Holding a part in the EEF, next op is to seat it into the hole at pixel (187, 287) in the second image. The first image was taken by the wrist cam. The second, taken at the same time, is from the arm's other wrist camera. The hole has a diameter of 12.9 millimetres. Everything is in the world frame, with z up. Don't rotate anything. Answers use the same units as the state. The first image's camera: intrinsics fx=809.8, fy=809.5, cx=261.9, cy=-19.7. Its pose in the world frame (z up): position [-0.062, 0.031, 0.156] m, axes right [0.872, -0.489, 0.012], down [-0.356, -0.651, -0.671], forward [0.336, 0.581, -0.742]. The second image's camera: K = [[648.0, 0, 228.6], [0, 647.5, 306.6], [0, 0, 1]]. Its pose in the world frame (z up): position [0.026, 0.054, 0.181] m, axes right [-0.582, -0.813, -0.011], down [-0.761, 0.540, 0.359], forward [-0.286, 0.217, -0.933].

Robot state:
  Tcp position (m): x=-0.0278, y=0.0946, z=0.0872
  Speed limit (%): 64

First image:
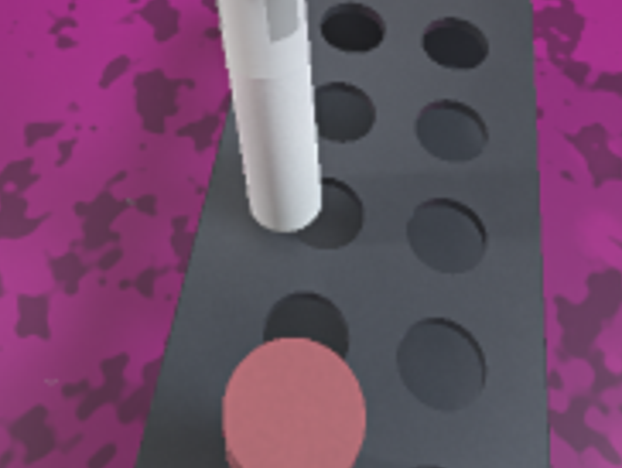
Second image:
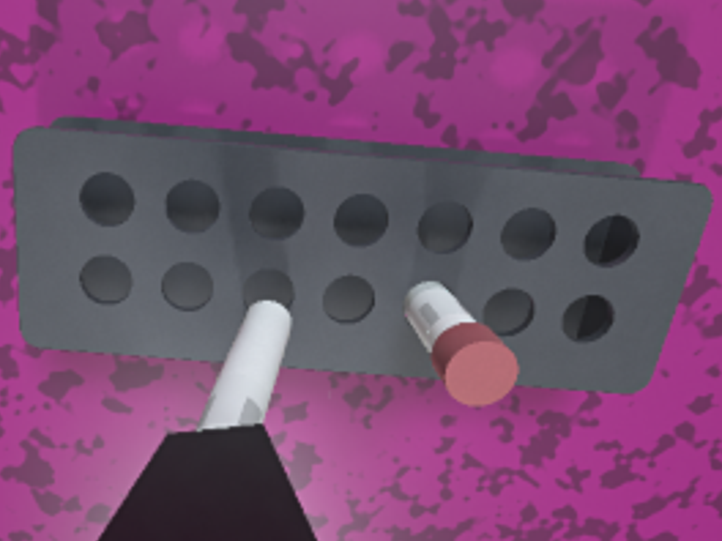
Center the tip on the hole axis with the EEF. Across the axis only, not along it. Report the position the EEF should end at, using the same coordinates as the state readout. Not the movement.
x=-0.0097, y=0.1063, z=0.0872
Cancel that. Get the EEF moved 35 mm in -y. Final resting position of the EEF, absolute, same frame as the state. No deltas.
x=-0.0278, y=0.0596, z=0.0872
